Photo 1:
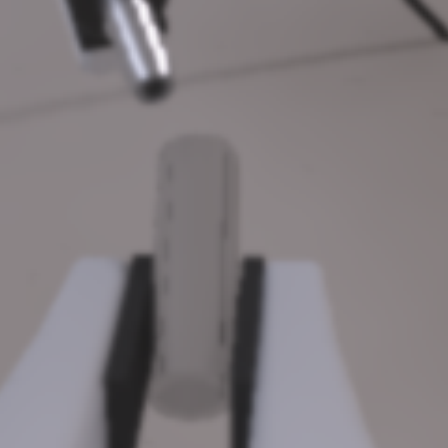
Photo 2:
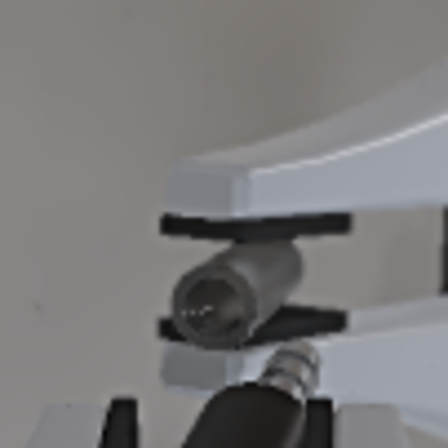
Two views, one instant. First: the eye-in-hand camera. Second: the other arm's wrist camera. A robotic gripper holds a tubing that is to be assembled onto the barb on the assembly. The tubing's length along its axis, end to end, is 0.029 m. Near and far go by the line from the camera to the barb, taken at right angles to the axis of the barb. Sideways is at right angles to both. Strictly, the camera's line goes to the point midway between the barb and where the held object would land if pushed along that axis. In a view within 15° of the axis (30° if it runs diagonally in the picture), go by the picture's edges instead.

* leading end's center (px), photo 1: (198, 158)
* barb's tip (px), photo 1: (154, 88)
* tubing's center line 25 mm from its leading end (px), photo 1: (191, 363)
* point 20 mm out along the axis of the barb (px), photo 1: (208, 230)
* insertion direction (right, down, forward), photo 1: [-0.31, -0.67, 0.67]
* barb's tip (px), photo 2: (299, 359)
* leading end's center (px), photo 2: (213, 308)
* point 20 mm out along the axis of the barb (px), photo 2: (343, 270)
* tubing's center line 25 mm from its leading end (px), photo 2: (260, 272)
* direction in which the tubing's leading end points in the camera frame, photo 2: [-0.12, 0.14, -0.98]
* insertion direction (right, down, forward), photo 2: [-0.19, 0.41, -0.89]
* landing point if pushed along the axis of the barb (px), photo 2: (206, 318)
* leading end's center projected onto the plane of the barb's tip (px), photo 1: (192, 143)

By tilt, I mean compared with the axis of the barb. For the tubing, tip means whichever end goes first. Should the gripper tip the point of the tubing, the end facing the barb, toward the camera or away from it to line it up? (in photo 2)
Away from it

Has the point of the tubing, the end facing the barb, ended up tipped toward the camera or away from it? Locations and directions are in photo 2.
Toward the camera
